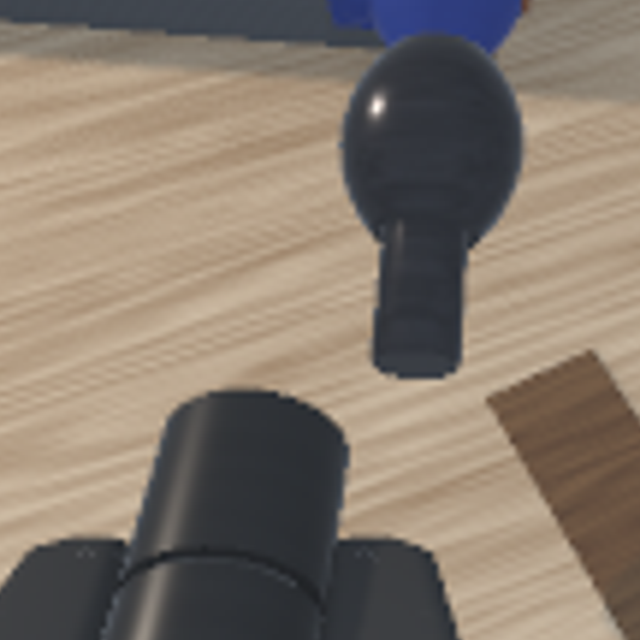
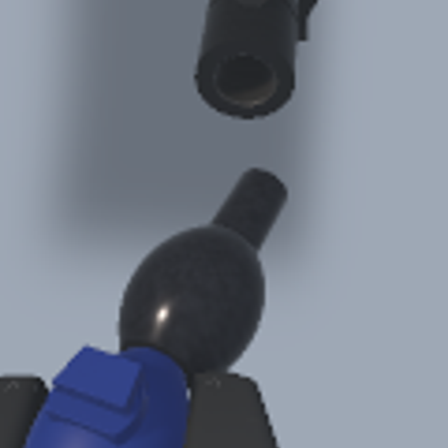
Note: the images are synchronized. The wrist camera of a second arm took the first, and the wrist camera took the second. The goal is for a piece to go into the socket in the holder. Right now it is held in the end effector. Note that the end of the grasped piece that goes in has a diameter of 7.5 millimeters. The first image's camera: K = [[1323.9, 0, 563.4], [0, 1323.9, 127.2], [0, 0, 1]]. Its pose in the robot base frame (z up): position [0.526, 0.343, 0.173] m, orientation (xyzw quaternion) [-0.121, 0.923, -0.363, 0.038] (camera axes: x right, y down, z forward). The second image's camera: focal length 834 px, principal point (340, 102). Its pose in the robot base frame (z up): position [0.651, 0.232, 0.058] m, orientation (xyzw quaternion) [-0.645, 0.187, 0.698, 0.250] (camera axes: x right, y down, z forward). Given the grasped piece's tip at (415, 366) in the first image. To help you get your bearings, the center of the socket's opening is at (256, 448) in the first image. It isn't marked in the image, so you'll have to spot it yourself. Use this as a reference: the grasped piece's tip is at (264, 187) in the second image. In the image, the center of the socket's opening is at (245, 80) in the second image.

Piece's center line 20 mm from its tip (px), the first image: (432, 151)
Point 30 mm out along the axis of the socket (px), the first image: (314, 181)
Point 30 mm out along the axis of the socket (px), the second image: (227, 246)
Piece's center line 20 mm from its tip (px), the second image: (196, 300)
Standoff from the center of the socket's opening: 10.2 mm
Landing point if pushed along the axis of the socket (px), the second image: (267, 138)
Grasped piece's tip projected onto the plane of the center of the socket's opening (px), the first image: (403, 469)
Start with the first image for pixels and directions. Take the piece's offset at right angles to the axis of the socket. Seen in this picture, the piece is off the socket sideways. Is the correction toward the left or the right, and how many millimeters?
Toward the left, 11.1 mm
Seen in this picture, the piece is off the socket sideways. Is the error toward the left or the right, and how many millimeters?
Toward the right, 11.1 mm
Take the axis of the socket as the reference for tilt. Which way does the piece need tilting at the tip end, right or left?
Left
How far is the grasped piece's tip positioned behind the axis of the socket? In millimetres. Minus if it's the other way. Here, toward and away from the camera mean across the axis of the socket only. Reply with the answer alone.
0.3
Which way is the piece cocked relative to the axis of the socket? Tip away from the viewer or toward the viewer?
Away
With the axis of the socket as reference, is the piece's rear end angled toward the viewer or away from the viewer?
Toward
